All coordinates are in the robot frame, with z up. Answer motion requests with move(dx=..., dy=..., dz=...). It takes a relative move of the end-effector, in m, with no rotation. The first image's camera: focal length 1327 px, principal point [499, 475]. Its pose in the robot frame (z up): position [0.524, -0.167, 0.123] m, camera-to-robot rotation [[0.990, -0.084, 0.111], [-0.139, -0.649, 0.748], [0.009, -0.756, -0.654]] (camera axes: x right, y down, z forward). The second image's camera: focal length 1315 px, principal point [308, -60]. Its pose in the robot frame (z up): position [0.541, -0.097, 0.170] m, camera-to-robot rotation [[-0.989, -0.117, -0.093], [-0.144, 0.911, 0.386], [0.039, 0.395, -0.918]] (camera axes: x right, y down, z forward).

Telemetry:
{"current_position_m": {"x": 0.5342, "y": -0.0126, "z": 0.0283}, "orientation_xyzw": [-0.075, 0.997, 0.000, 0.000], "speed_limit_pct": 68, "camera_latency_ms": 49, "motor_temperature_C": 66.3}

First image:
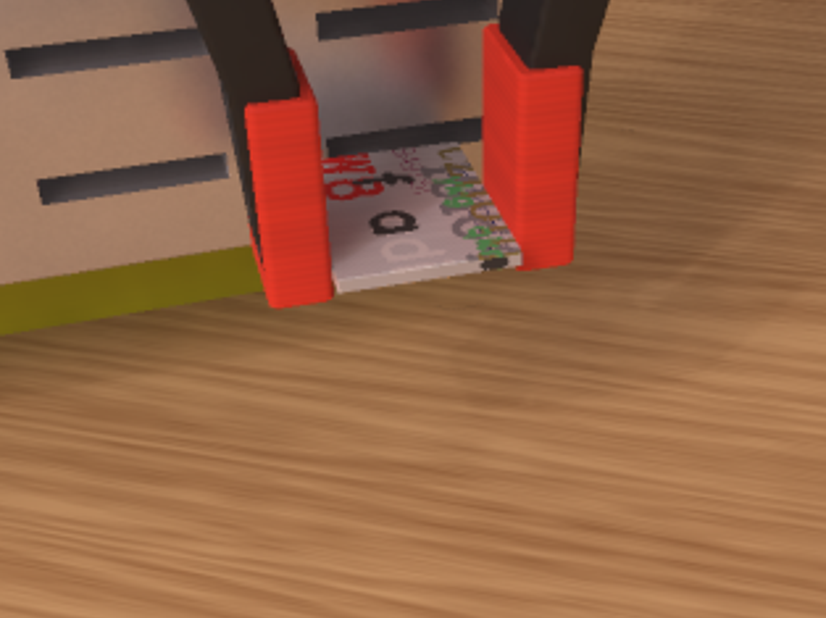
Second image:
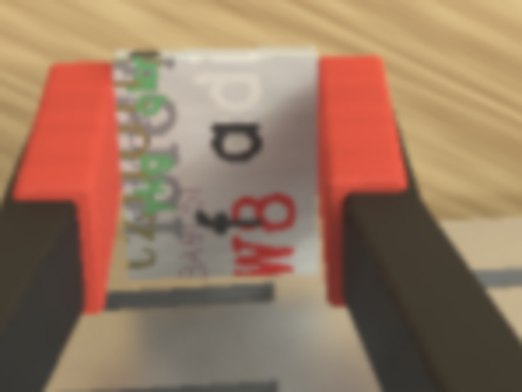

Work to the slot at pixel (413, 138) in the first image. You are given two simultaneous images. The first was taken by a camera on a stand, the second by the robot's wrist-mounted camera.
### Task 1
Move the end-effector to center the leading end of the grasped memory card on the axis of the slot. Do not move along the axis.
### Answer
move(dx=0.0063, dy=0.0012, dz=0.0008)
